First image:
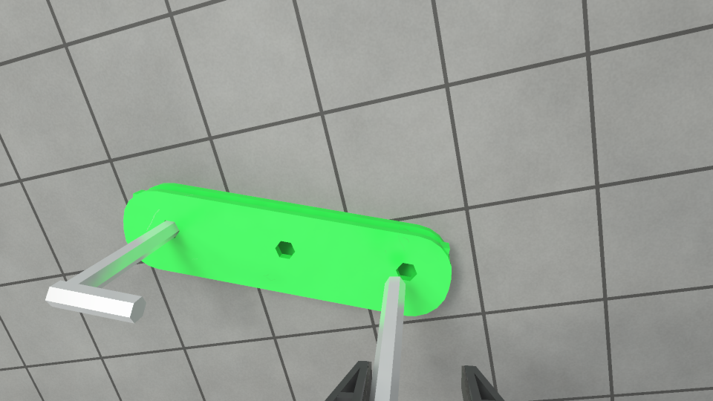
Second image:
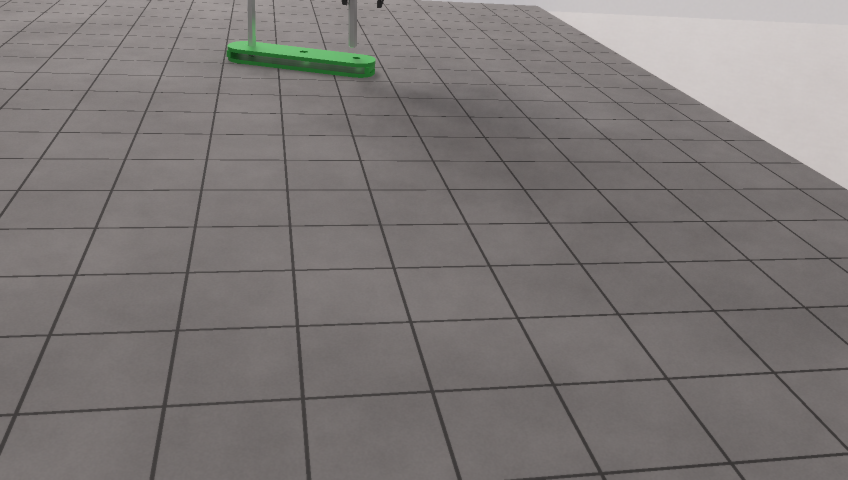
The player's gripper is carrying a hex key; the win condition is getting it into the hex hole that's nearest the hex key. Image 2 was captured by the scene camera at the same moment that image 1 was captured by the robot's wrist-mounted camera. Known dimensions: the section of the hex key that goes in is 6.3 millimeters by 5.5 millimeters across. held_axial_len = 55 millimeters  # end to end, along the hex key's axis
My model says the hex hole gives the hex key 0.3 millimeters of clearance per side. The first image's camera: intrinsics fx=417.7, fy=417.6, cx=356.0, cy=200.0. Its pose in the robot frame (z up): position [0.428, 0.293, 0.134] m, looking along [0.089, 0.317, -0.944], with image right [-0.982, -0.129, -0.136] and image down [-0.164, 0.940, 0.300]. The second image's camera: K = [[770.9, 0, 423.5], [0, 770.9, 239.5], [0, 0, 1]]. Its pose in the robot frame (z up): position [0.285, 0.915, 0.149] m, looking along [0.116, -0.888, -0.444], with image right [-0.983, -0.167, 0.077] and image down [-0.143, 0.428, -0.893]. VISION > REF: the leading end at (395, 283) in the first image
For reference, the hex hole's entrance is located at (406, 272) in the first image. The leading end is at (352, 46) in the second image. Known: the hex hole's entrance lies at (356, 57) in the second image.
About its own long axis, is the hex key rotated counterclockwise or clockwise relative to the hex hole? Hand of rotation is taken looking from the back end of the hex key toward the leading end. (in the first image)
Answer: Counterclockwise

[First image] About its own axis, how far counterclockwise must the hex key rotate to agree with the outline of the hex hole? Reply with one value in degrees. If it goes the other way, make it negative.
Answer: -10
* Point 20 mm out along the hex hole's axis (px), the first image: (404, 305)
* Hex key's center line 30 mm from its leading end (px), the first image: (387, 361)
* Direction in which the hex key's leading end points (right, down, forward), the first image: [0.14, -0.46, 0.88]
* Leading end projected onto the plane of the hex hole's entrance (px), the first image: (396, 270)

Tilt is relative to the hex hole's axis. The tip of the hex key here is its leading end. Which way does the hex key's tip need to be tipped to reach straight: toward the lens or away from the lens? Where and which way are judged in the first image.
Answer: Away from the lens, by 10°.

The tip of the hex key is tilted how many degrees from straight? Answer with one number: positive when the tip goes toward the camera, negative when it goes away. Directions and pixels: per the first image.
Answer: +10°
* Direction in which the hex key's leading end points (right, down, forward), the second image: [-0.06, 0.80, 0.59]
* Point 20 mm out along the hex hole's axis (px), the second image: (357, 30)
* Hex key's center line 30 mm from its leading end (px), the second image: (352, 6)
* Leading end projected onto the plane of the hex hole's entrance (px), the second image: (352, 57)
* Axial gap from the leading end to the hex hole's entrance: 8.4 mm

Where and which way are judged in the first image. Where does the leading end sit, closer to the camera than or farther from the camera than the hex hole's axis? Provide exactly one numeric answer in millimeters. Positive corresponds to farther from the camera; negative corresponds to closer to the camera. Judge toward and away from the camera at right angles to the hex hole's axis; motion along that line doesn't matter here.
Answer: -0.2

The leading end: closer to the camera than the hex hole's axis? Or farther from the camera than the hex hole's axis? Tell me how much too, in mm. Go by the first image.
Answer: Closer, 0.2 mm
